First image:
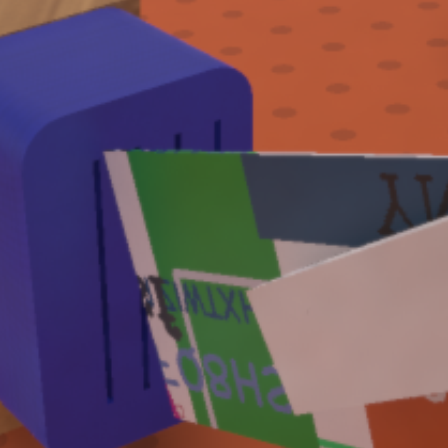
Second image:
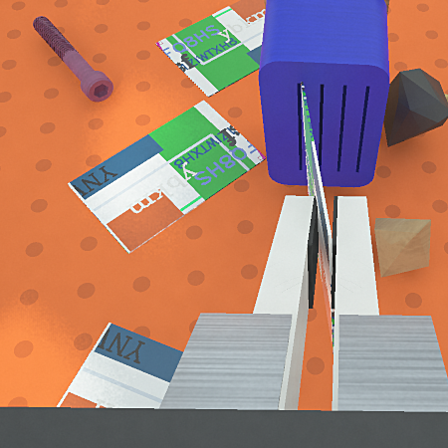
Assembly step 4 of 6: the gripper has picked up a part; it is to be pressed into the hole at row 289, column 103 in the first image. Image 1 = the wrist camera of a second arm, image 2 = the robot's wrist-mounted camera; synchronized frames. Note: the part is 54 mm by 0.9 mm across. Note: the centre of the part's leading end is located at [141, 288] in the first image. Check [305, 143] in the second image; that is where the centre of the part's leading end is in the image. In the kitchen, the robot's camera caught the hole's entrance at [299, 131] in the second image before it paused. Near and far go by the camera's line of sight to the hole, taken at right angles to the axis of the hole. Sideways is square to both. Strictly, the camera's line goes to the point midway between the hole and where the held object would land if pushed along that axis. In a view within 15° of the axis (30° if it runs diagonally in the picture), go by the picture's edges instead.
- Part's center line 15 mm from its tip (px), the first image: [192, 296]
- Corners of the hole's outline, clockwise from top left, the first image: [93, 166], [99, 164], [113, 398], [107, 400]
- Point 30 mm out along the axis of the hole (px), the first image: [190, 360]
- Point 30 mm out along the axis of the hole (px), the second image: [296, 190]
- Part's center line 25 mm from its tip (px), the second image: [312, 179]
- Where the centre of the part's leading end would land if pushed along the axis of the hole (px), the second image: [306, 125]
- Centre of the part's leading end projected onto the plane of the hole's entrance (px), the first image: [115, 268]
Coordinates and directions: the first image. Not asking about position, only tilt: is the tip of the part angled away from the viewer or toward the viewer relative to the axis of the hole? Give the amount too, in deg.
Away, 9 degrees
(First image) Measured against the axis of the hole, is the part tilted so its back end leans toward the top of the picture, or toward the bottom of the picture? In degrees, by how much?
Up, 17 degrees
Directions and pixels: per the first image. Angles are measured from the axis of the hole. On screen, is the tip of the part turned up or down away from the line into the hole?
down
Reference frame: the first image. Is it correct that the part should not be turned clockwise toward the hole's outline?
No
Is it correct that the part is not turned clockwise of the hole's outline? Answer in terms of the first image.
Yes
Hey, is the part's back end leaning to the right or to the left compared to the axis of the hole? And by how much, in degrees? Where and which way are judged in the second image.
Right, 7 degrees
